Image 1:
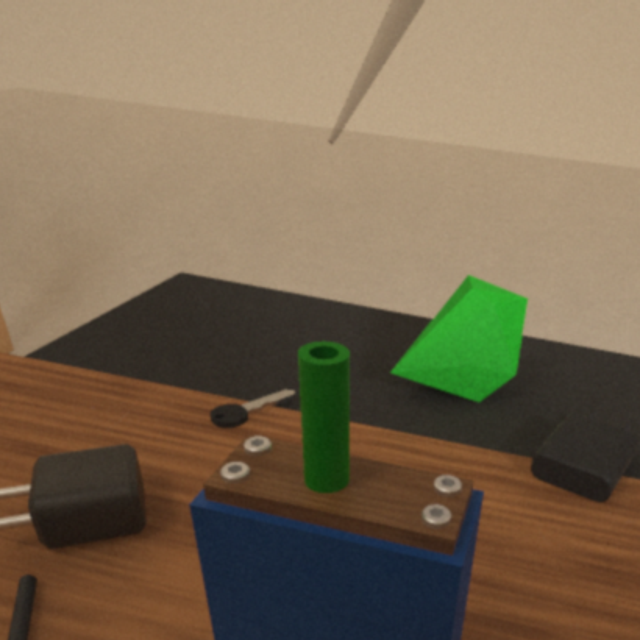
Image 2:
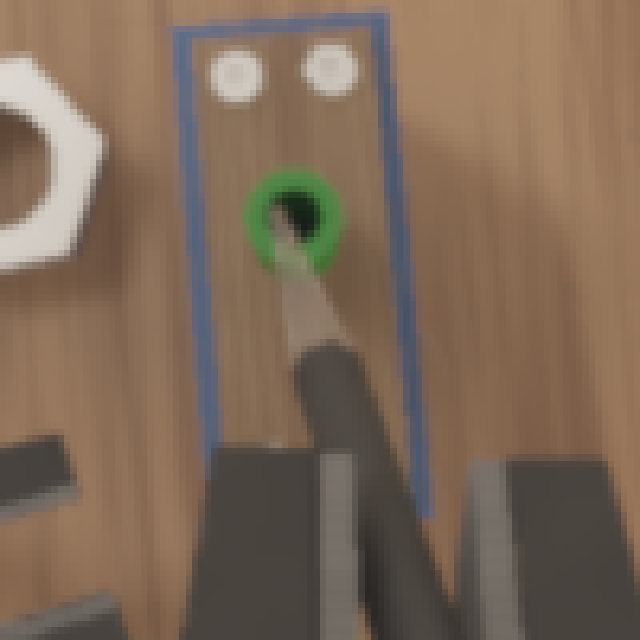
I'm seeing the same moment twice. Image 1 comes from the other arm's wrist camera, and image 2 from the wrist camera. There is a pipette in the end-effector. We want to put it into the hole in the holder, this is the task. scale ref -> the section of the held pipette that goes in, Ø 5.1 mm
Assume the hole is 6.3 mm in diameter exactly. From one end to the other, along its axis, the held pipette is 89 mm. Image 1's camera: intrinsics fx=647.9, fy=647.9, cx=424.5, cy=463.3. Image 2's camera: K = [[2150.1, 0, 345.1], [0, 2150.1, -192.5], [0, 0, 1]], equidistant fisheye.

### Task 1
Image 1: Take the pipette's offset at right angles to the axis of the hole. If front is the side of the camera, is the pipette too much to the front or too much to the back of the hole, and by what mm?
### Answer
Too much to the front, 3 mm.

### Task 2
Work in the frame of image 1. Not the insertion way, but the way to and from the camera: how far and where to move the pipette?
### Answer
3 mm farther from the camera

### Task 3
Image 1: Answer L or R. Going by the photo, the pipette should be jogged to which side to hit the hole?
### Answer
L

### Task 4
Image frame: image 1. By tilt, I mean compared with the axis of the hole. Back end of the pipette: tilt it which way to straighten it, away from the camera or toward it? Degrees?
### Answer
Away from the camera, 5.4°

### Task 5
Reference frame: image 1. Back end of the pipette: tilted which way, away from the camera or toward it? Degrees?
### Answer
Toward the camera, 5.4°

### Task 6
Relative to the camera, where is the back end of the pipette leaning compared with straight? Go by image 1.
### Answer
Toward the camera

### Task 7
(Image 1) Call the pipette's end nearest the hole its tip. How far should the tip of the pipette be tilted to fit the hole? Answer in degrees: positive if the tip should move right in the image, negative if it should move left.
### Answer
+29.9°
